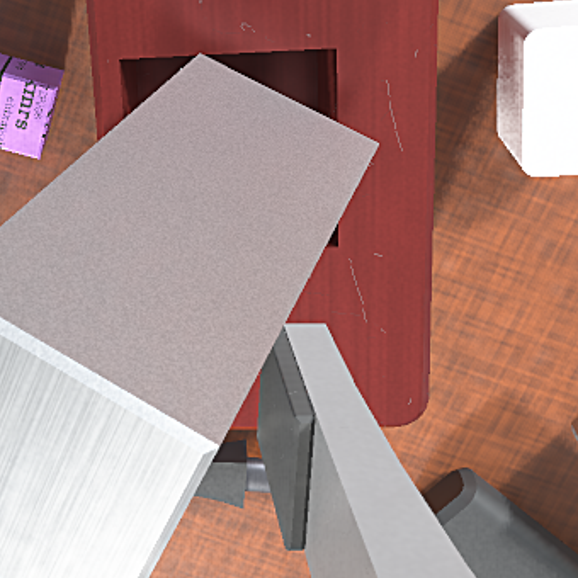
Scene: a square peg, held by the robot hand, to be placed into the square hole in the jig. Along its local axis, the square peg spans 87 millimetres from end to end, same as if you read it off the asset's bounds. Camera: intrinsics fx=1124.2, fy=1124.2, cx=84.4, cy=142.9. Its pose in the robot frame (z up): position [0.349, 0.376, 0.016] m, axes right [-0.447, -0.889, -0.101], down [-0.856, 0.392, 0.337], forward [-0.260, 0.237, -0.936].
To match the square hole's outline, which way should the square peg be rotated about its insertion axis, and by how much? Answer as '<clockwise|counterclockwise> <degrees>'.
counterclockwise 25
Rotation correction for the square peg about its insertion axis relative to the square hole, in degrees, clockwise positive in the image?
-25
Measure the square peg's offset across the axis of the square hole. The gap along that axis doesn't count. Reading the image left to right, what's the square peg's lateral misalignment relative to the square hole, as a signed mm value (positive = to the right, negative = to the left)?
+3.2 mm
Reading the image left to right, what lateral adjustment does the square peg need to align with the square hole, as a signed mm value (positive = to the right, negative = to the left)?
-3.2 mm
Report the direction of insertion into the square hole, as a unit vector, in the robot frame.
[0.00, 0.00, -1.00]
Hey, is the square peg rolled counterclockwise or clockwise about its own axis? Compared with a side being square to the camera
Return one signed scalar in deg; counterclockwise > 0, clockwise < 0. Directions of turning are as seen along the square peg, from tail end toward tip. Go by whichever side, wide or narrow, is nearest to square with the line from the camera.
10
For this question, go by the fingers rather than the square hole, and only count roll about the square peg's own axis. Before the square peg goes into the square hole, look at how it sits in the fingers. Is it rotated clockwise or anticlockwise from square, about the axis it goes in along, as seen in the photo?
It's rotated clockwise from square.
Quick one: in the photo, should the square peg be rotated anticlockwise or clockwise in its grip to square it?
It should be rotated anticlockwise in its grip.
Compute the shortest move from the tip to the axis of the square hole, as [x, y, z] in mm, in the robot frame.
[2.2, 2.6, 0.0]
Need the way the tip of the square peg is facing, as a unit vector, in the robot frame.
[-0.11, -0.29, -0.95]
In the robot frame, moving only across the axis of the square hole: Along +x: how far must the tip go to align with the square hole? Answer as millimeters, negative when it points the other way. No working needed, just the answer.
2.2
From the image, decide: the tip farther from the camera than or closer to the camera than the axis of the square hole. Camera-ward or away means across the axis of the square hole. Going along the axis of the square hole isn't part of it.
Farther
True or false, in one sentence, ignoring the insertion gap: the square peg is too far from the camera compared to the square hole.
True, it is too far from the camera.
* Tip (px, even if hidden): [251, 175]
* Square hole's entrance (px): [230, 154]
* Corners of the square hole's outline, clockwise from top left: [119, 59], [336, 48], [338, 247], [133, 253]
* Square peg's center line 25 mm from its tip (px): [205, 235]
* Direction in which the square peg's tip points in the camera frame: [0.40, -0.34, 0.85]
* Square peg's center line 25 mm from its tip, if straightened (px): [257, 235]
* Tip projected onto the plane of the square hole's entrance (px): [249, 159]
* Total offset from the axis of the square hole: 3.4 mm
